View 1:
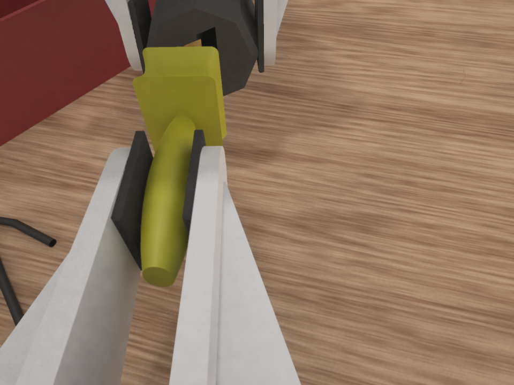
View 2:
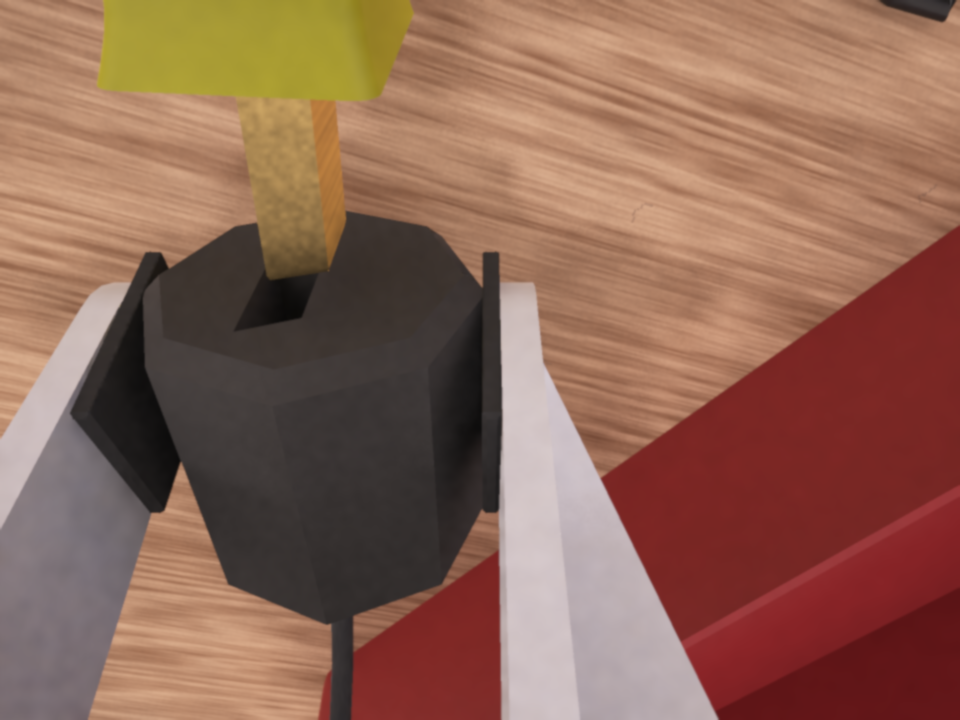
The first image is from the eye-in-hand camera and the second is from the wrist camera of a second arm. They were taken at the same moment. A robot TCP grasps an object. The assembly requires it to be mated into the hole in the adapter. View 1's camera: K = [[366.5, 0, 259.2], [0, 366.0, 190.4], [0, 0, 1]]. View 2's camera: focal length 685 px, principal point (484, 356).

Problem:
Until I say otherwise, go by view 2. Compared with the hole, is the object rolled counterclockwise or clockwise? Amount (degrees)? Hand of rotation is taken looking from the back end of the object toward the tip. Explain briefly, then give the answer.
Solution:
Across its tip, its midline runs from (287, 245) to (336, 247)
Matched to the hole, that would run from (287, 245) to (336, 247)
So it's rolled about 0°
Final answer: 0 degrees
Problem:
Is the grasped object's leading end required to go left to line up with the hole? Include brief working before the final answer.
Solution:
Tip at (312, 246), hole at (283, 289)
Gap along the axis ≈ 5.1 mm
Pushed straight in, it lands at (319, 289)
Its miss has a component of 35.2 px right
Scale that way ≈ 9.78 px/mm
Offset = 35.2 / 9.78 = 3.6 mm
Final answer: Yes
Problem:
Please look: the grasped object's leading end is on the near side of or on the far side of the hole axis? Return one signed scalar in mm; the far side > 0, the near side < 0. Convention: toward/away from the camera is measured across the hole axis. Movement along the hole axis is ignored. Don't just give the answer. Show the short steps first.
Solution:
View 2: tip at (312, 246), hole at (283, 289)
View 1: tip at (195, 59), hole at (208, 50)
Let g be the gap along the axis, d the offset away from view 2's camera, and s the offset to the right in view 2
s ≈ 3.6 mm
In view 2 it looks 3.8 mm out along the axis: 0.86 g + 0.5 d - 0.01 s = 3.8
In view 1 it looks 3.1 mm out along the axis: 0.51 g + 0.77 d + 0.39 s = 3.1
Solving: g = 5.2 mm, d = -1.2 mm
Final answer: -1.2
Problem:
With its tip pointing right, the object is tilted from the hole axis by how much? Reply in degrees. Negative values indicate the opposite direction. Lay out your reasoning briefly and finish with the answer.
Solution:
Tip at (312, 246)
20 mm back along its center line: (285, 31)
If it were straight, that would be at (275, 31)
The difference has a component of 10.0 px right
At about 12.36 px/mm, that's 10.0 / 12.36 = 0.8 mm
Its back end leans asin(0.8 / 20) = 2° that way, so its tip points left
Final answer: -2
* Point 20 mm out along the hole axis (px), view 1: (205, 87)
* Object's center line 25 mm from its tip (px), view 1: (186, 110)
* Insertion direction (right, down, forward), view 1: [-0.06, -0.78, 0.63]
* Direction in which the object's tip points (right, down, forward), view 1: [-0.02, -0.78, 0.63]
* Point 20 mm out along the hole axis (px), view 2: (243, 94)
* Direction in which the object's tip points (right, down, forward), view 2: [-0.04, 0.80, 0.60]
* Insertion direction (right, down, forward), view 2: [0.00, 0.80, 0.61]
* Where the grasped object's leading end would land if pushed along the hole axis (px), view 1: (196, 50)
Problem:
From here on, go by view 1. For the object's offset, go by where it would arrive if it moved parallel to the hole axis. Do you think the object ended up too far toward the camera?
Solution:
No
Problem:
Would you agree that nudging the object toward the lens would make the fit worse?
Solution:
No
